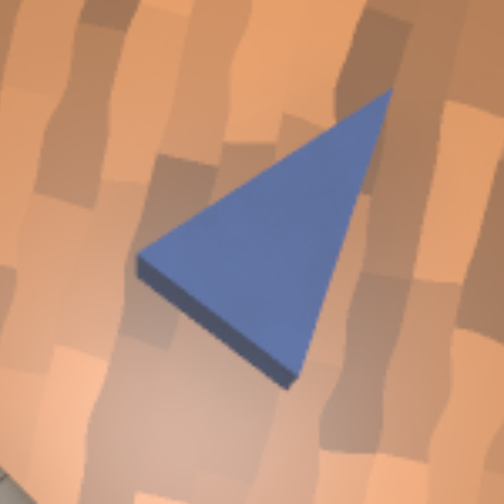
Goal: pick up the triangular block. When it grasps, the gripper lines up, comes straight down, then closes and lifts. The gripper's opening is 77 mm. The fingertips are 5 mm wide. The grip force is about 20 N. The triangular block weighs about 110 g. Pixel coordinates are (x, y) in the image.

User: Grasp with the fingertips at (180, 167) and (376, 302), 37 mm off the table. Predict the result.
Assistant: It's held firmly, and lifts cleanly.
